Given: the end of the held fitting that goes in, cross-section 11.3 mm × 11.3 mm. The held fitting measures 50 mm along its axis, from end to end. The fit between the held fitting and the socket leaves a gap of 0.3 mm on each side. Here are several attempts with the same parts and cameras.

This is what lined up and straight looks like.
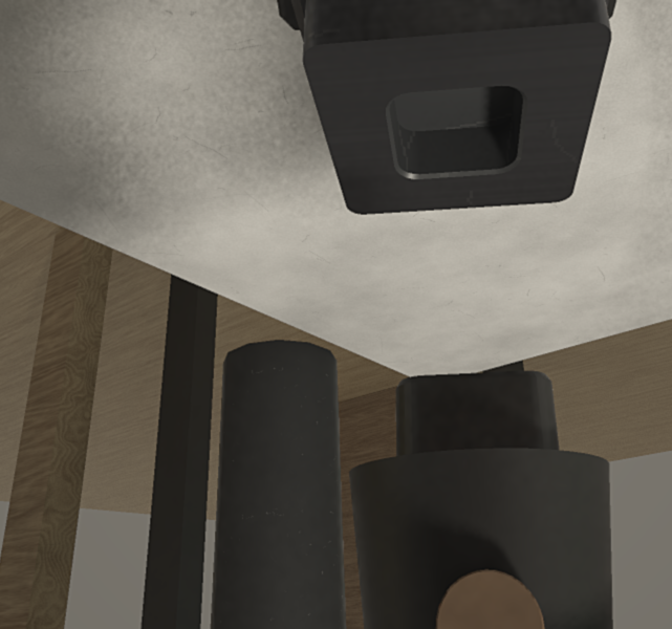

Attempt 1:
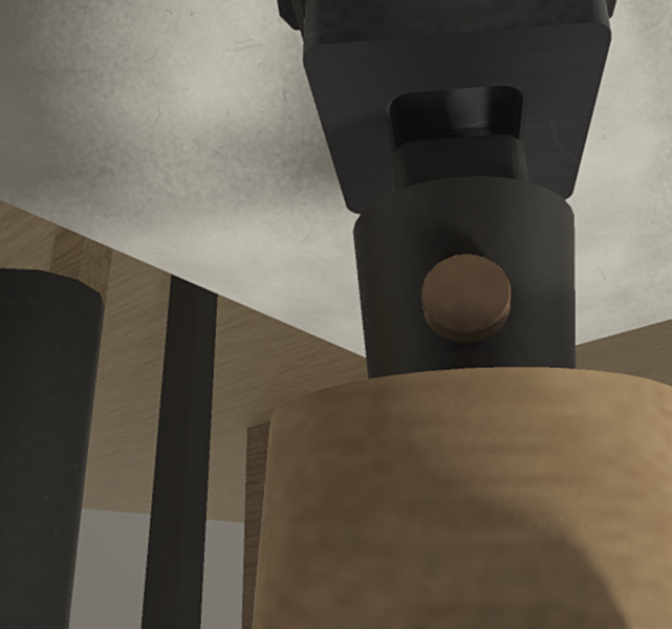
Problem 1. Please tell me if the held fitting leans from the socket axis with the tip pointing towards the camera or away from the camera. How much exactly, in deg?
Away, 3°

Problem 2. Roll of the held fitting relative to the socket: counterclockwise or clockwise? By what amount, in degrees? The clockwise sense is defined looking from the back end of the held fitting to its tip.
Counterclockwise, 1°

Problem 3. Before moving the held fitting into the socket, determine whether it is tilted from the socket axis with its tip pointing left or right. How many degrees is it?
0°
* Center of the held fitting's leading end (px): (459, 178)
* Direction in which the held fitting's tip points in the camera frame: [-0.01, -0.89, 0.46]
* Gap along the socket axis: 4.6 mm

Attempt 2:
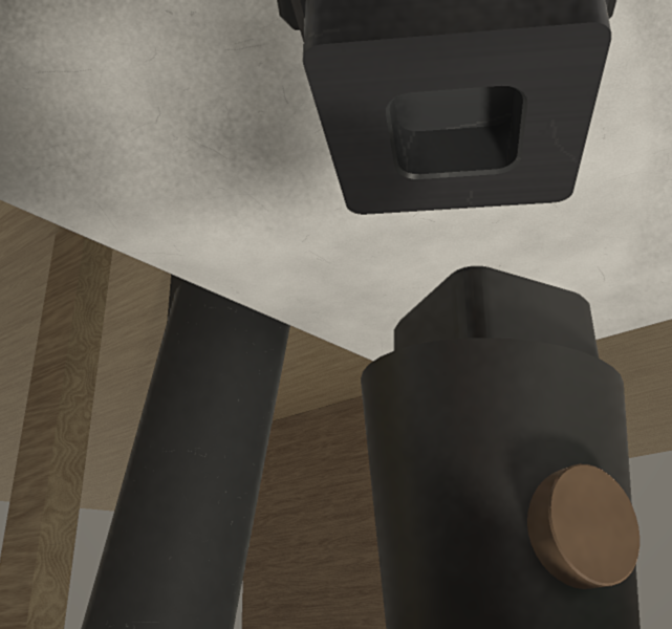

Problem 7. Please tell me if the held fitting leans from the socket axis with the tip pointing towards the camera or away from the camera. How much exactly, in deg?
Away, 4°

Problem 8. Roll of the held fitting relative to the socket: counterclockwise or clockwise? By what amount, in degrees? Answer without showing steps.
Clockwise, 33°

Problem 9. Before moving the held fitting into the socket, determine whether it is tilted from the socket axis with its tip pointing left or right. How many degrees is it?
0°
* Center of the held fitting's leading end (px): (488, 314)
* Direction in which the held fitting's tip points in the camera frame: [-0.02, -0.88, 0.48]
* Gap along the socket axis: 20.6 mm
